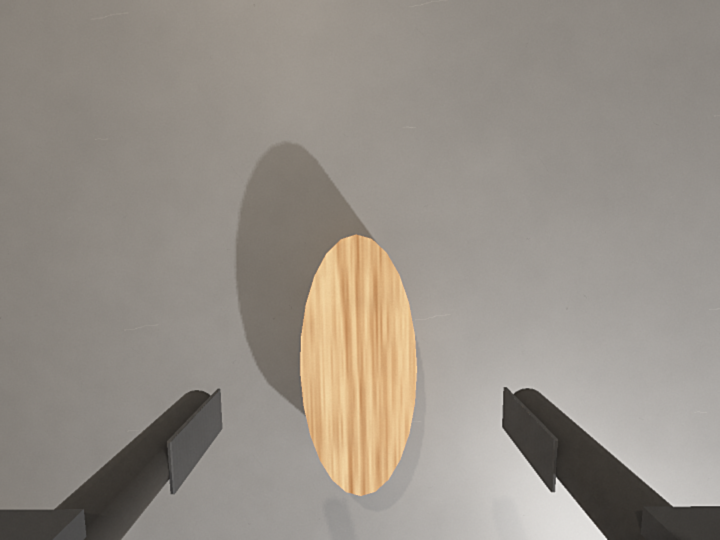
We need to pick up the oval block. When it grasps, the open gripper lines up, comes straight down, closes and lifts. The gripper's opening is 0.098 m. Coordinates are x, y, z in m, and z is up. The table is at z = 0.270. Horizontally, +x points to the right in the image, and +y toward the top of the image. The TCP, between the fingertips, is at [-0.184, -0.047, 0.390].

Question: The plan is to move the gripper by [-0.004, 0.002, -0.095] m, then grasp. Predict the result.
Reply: It's held firmly, and lifts cleanly.
